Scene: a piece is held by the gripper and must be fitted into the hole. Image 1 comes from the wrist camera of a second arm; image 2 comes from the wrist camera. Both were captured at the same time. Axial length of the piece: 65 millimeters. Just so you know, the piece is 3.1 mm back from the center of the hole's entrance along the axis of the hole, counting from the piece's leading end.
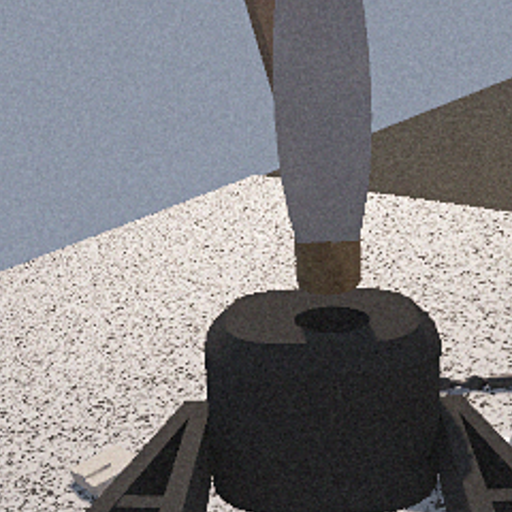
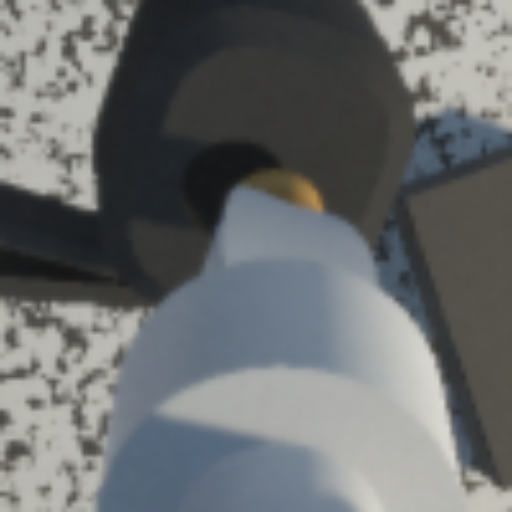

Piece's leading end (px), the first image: (329, 281)

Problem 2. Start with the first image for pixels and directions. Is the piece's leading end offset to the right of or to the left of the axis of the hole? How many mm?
0.2 mm left

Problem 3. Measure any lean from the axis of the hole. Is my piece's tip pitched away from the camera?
Yes.
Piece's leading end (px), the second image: (274, 214)
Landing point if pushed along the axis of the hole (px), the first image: (329, 310)
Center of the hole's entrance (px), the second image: (233, 190)
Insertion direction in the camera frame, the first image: [0.02, 0.99, 0.12]

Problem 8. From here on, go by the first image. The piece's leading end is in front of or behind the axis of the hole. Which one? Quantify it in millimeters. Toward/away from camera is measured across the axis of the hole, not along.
2.6 mm behind

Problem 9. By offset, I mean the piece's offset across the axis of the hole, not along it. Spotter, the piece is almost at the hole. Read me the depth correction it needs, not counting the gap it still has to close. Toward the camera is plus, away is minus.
+2.6 mm

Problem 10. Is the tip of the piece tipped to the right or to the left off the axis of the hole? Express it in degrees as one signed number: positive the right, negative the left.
+1.0
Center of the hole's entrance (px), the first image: (331, 319)
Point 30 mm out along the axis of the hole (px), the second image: (282, 378)
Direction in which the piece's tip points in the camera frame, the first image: [0.04, 0.97, 0.24]
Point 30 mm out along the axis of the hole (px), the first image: (326, 10)
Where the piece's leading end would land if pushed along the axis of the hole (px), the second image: (270, 198)
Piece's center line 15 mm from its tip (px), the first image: (323, 137)
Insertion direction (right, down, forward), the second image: [-0.12, -0.20, 0.97]
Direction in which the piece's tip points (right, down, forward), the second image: [-0.02, -0.15, 0.99]
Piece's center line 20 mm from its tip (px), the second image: (276, 319)
